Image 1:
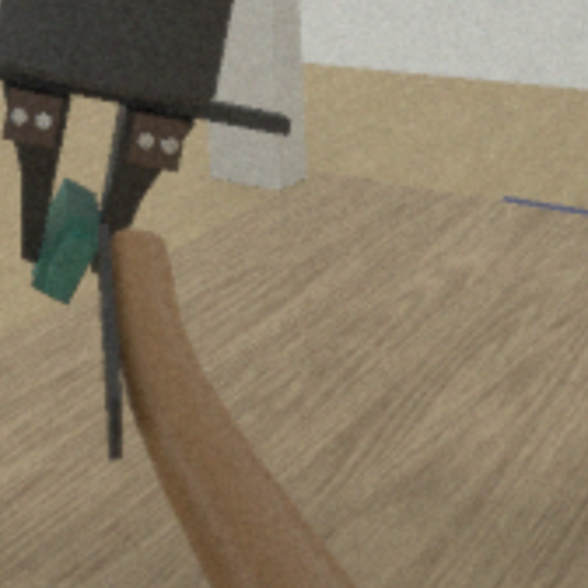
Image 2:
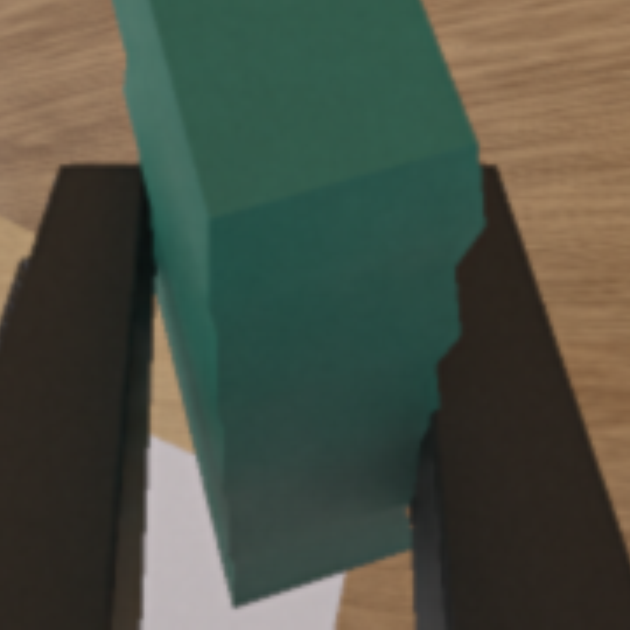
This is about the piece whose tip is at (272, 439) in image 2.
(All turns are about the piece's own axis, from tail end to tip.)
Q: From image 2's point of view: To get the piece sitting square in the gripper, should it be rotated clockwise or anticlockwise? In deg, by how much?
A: 16 degrees clockwise

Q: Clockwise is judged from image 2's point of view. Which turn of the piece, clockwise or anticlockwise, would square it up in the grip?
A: clockwise

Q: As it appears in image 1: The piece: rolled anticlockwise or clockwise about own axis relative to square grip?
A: clockwise

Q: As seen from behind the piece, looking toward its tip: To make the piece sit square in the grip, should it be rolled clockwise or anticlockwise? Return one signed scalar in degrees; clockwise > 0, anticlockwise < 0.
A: 16
